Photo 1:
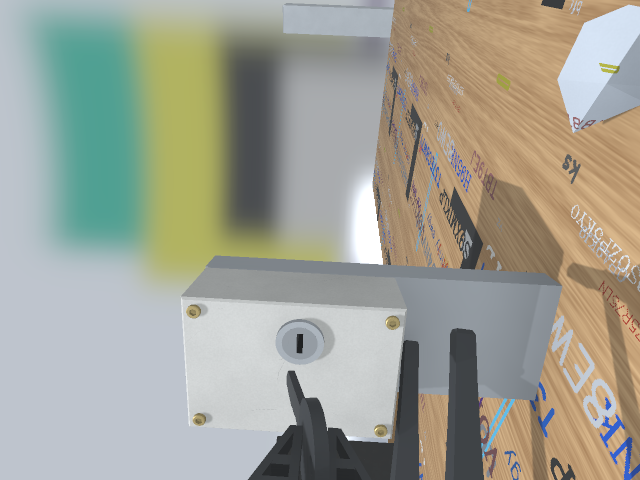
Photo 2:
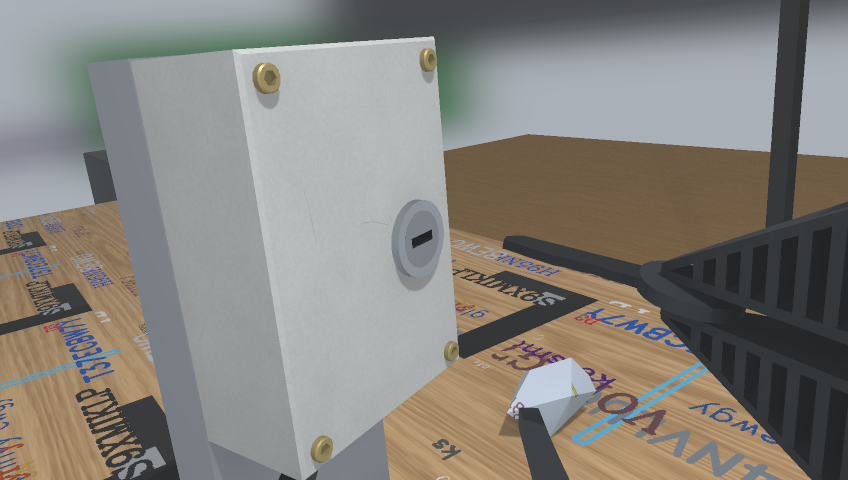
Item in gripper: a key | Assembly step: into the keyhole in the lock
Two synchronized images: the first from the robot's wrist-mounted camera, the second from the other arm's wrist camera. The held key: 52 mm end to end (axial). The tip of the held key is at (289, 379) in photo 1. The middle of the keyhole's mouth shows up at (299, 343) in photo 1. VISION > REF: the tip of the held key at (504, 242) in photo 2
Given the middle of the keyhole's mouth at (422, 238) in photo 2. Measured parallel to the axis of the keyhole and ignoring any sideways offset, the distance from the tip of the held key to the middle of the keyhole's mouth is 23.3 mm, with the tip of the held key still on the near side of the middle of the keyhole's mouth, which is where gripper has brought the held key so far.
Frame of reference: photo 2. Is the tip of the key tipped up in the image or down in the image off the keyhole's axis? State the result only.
up
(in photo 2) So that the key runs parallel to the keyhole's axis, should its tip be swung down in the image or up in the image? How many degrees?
8° down
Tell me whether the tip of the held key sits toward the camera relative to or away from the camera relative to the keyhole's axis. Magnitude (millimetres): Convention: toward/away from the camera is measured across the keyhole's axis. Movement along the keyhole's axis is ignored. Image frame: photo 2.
0.3 mm toward
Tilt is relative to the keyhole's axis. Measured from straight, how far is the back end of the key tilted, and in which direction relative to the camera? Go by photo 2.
18°, away from the camera
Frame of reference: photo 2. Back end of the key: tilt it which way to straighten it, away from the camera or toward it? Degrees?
Toward the camera, 18°
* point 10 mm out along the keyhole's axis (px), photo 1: (297, 358)
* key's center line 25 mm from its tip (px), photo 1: (301, 414)
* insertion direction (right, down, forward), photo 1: [0.03, -0.29, 0.96]
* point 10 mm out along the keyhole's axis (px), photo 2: (455, 242)
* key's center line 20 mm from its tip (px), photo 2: (591, 264)
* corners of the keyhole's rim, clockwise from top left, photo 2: (411, 238), (431, 229), (432, 238), (412, 248)
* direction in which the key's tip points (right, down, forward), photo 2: [-0.93, -0.25, 0.29]
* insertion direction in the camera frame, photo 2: [-0.81, -0.10, 0.57]
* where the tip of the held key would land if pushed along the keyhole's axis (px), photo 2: (422, 232)
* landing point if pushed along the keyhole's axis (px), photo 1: (295, 342)
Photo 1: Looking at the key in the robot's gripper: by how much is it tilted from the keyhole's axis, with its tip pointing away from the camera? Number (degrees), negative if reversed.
16
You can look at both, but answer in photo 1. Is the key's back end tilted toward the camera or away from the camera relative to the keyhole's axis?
toward
